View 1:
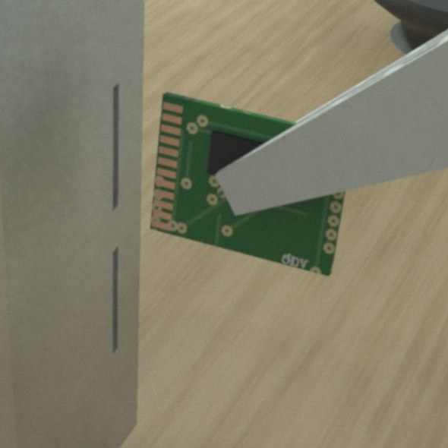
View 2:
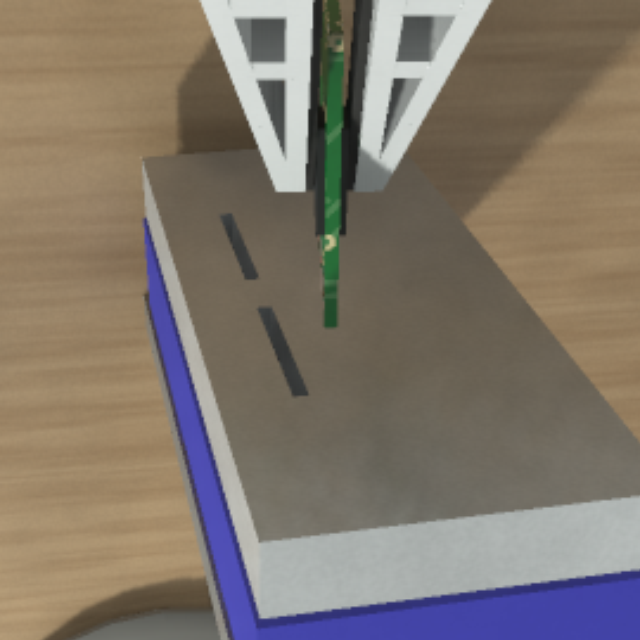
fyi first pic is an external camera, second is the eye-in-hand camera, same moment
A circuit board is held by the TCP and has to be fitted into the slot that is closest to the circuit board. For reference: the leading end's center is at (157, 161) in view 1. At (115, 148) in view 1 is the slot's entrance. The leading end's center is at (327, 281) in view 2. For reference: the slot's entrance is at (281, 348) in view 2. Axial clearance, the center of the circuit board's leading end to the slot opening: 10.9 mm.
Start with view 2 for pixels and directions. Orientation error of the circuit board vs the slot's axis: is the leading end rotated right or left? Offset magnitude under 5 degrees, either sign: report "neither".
neither

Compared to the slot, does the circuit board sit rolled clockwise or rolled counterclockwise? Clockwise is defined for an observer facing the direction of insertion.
Clockwise

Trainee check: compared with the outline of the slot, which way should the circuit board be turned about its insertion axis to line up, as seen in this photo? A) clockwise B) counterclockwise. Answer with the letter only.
B

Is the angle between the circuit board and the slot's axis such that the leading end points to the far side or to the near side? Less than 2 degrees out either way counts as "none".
none

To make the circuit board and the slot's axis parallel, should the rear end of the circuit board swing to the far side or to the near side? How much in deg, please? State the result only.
1 degree to the far side

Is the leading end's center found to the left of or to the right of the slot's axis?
Right

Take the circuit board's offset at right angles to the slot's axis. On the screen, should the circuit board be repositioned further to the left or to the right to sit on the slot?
It should be repositioned further to the left.

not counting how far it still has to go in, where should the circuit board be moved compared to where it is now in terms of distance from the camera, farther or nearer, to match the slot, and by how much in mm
farther, 2 mm

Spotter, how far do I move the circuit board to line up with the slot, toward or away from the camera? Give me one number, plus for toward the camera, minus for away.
-2 mm
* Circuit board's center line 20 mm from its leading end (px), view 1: (263, 188)
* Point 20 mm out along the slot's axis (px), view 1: (216, 176)
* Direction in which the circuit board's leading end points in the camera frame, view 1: [-0.95, -0.25, 0.20]
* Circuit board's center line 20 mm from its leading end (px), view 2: (330, 126)
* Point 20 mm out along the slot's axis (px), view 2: (281, 207)
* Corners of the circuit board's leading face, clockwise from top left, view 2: (318, 239), (330, 239), (337, 328), (324, 328)
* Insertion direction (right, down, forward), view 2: [0.01, 0.78, 0.62]
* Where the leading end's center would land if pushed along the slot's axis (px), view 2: (325, 356)
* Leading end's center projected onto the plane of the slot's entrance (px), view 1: (101, 146)

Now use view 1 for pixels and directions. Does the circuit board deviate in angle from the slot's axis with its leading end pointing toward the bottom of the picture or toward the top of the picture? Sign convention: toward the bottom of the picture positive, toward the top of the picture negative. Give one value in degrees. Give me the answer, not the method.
1
